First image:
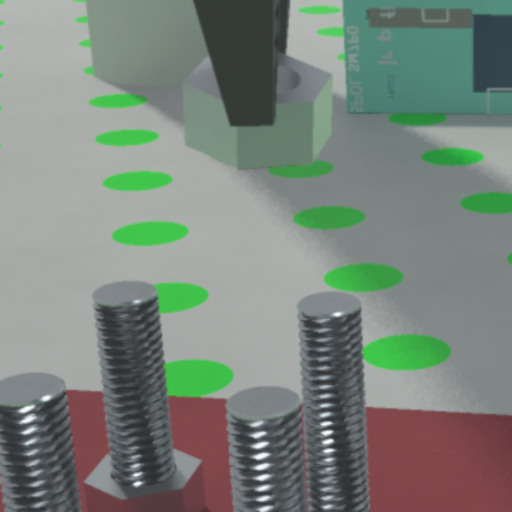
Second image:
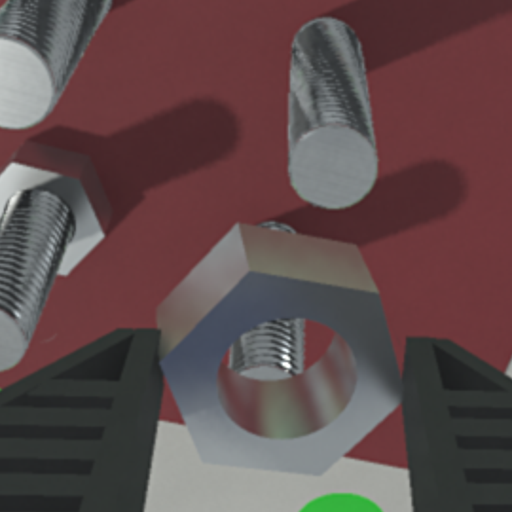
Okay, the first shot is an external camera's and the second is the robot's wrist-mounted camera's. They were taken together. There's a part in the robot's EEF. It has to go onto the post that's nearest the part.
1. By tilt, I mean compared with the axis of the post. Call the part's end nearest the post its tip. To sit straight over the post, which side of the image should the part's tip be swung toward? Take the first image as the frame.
Right

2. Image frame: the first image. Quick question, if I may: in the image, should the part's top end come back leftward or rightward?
It should come back 3° leftward.

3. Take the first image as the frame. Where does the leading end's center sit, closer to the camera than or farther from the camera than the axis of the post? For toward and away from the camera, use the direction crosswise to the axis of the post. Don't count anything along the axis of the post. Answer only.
Farther

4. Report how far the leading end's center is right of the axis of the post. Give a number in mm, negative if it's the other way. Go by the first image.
2.1

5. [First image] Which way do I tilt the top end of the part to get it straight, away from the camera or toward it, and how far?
Away from the camera, 9 degrees
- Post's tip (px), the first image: (263, 400)
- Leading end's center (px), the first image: (259, 140)
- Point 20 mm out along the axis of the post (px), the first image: (254, 282)
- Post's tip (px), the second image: (333, 168)
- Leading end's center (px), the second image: (273, 325)
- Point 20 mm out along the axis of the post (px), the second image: (337, 241)
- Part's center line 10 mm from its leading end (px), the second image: (287, 379)
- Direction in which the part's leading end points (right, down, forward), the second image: [-0.19, -0.54, 0.82]
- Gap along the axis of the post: 40.4 mm
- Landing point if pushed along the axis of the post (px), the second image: (280, 155)
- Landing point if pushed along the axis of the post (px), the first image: (275, 381)

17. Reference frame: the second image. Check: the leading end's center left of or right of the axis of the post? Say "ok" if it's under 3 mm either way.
Left

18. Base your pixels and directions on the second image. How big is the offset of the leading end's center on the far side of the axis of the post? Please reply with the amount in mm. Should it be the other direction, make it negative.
-1.8

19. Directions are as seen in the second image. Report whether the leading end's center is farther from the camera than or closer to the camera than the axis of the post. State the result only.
Closer
